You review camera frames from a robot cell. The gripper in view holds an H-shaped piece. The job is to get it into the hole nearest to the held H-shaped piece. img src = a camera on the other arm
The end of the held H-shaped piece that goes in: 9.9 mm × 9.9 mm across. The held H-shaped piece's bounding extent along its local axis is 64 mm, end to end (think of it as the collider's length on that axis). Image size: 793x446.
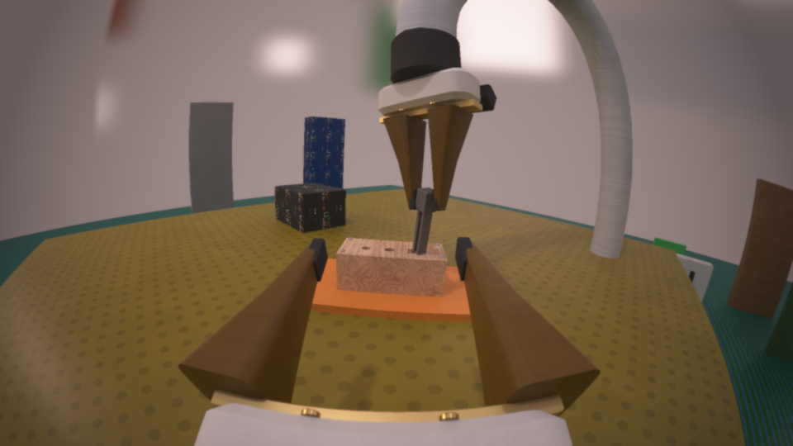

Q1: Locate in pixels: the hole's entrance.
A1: (413, 251)
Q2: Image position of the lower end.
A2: (418, 252)
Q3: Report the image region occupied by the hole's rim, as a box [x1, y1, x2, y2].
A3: [407, 249, 419, 253]
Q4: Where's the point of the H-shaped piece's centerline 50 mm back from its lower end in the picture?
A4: (426, 204)
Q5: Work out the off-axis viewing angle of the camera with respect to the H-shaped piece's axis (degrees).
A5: 61°
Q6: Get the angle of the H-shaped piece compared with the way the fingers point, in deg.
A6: 19°
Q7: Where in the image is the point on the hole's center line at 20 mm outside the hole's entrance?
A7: (414, 232)
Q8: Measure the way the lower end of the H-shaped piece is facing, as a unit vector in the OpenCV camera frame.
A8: [-0.10, 0.91, 0.40]
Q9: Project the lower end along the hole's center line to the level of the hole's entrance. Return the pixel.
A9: (418, 253)
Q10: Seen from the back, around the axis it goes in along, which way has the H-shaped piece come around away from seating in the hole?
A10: Counterclockwise
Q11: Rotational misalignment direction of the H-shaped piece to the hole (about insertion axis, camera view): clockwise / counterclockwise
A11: counterclockwise
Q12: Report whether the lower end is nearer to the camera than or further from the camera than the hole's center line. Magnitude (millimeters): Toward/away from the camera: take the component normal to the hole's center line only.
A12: Hard to tell from this view: somewhere between 9.0 mm nearer and 3.0 mm further. I'd look again from closer, or from another side.
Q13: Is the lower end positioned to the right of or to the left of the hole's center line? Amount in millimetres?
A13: right, 5.6 mm
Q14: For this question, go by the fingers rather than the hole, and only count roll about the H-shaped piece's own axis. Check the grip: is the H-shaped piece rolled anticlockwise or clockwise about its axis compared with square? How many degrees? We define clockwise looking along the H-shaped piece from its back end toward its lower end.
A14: Can't tell exactly from this view: somewhere between 32° clockwise and 14° anticlockwise. A closer look or another angle would help.
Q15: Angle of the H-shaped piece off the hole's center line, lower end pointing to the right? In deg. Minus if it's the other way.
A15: -4
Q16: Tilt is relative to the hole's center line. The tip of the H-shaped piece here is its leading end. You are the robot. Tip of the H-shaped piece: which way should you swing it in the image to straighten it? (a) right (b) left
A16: a
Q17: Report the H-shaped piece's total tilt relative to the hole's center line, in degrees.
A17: 10°
